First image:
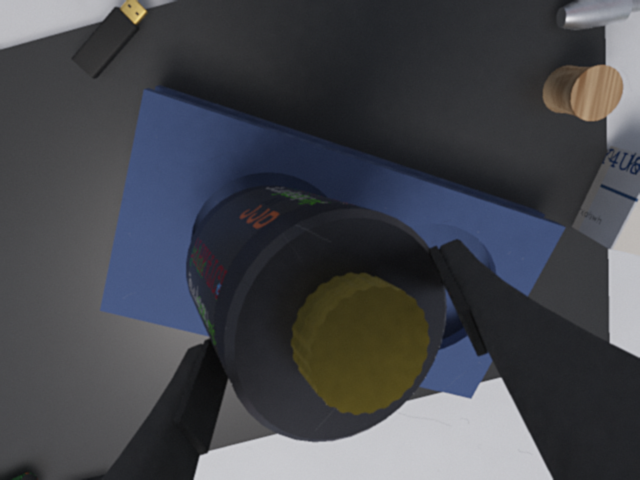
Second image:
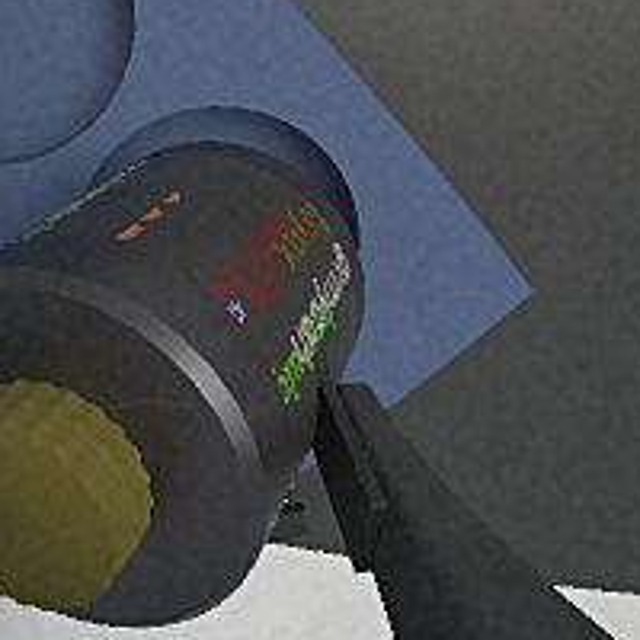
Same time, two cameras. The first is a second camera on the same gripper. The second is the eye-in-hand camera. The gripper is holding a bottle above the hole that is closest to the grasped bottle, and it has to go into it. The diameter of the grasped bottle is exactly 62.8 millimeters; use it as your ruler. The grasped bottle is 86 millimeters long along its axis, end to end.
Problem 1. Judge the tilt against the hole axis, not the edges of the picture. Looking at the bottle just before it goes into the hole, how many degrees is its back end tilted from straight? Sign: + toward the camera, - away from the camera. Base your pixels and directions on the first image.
+11.5°
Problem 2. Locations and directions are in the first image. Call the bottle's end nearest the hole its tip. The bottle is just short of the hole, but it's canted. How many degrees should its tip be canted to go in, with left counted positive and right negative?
-17.3°
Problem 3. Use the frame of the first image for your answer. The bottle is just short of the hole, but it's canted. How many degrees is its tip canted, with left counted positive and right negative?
+17.3°
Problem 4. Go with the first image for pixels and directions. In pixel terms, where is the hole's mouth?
x=270, y=248
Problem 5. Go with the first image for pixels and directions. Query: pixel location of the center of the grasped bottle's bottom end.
x=266, y=264
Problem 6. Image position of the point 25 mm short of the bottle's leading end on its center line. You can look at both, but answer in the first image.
x=287, y=280
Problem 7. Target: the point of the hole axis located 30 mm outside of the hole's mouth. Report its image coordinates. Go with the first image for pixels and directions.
x=268, y=279
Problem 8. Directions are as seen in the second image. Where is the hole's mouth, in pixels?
x=218, y=247
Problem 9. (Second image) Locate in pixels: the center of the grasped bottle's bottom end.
x=222, y=282
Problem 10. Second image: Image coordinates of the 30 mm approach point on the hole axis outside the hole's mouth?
x=222, y=302
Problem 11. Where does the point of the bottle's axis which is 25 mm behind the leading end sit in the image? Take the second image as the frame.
x=179, y=331
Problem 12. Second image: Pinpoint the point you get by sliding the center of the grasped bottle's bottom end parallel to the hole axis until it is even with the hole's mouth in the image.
x=219, y=251
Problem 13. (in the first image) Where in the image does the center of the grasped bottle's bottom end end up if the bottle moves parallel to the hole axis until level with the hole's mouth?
x=268, y=247
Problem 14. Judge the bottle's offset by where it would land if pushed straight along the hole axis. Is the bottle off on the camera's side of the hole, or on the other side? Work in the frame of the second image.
the other side
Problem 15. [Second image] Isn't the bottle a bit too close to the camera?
No
